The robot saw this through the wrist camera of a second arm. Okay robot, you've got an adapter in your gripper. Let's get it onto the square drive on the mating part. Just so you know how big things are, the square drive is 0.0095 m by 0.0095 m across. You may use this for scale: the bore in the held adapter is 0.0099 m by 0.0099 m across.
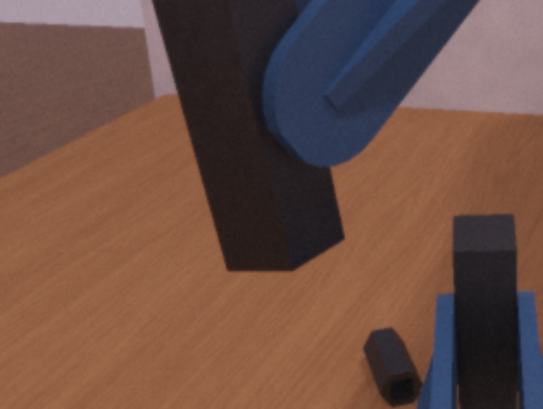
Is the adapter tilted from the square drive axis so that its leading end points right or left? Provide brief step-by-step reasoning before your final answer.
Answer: Leading end at (282, 240)
30 mm back along its center line: (234, 46)
If it were straight, that would be at (252, 52)
The difference has a component of 19.7 px left
At about 7.81 px/mm, that's 19.7 / 7.81 = 2.5 mm
Its rear end leans asin(2.5 / 30) = 5° that way, so its leading end points right
Answer: Right
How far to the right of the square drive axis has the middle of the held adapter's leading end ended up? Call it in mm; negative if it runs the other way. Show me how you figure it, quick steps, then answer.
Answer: Leading end at (282, 240), square drive at (484, 232)
Gap along the axis ≈ 1.4 mm
Pushed straight on, it lands at (283, 248)
Its miss has a component of 201.1 px left
Scale that way ≈ 6.78 px/mm
Offset = 201.1 / 6.78 = 29.7 mm
Answer: -29.7
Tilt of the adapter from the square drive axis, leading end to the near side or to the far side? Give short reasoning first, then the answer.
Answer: Leading end at (282, 240)
30 mm back along its center line: (234, 46)
If it were straight, that would be at (252, 52)
The difference has a component of 8.9 px to the far side
At about 3.15 px/mm, that's 8.9 / 3.15 = 2.8 mm
Its rear end leans asin(2.8 / 30) = 5° that way, so its leading end points to the near side
Answer: Near side
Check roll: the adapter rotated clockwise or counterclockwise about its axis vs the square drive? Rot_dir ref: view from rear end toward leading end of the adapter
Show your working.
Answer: Across its leading end, its midline runs from (224, 241) to (341, 240)
Matched to the square drive, that would run from (220, 247) to (344, 234)
So it's rolled about 11° clockwise
Answer: Clockwise
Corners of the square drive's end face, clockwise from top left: (452, 215), (514, 213), (517, 250), (452, 251)
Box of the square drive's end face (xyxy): [452, 213, 517, 251]
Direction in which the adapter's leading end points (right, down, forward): [0.11, 0.89, 0.45]
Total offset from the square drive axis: 29.7 mm
